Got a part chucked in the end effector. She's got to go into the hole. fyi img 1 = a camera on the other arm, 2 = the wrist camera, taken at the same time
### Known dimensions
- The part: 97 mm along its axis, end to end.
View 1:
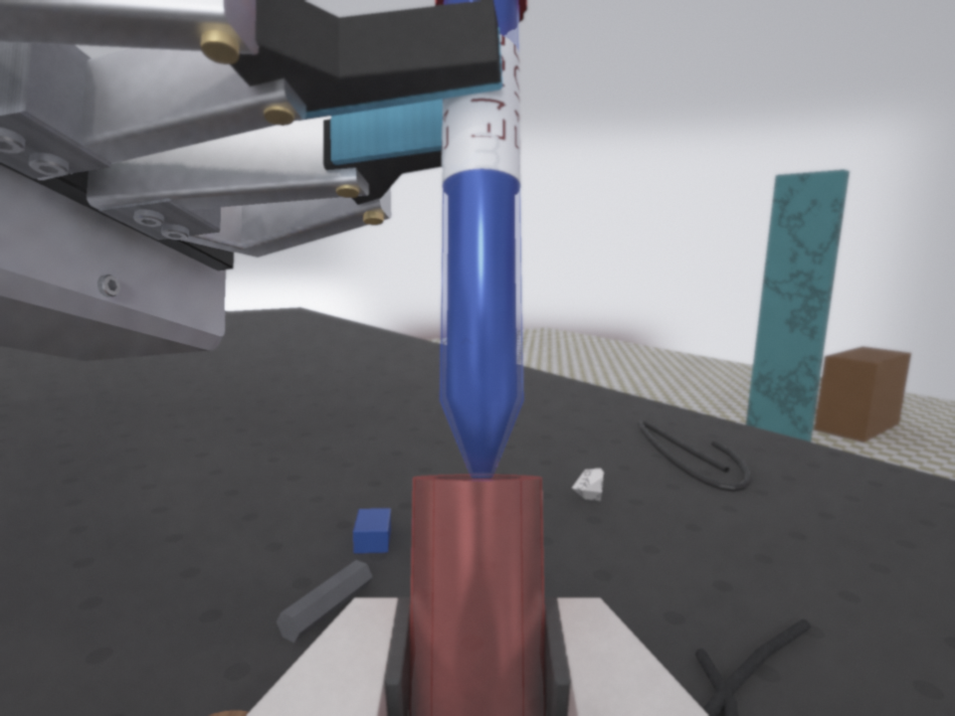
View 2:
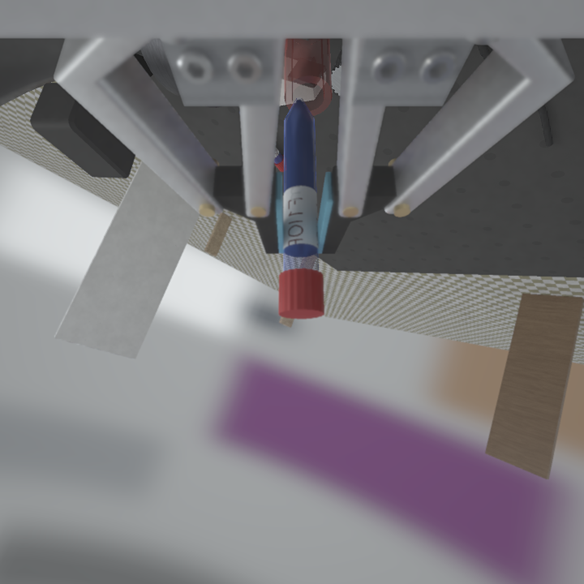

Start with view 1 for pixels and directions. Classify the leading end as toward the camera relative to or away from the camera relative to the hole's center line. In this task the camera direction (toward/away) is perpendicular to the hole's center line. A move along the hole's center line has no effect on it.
toward

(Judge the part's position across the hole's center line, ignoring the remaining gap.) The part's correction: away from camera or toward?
Away from the camera.
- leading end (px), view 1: [481, 477]
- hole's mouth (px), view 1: [477, 477]
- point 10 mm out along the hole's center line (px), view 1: [477, 415]
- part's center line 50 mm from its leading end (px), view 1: [481, 176]
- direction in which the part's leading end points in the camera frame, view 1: [0.00, 0.99, -0.16]
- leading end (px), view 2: [299, 100]
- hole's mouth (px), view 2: [308, 97]
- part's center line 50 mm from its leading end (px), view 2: [300, 200]
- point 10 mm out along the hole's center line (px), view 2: [308, 116]
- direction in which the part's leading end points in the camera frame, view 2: [0.00, -0.96, 0.27]
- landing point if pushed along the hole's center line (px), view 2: [299, 100]
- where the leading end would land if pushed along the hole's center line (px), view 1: [481, 478]

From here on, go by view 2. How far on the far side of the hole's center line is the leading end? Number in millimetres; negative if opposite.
+1.2

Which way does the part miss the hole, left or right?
left
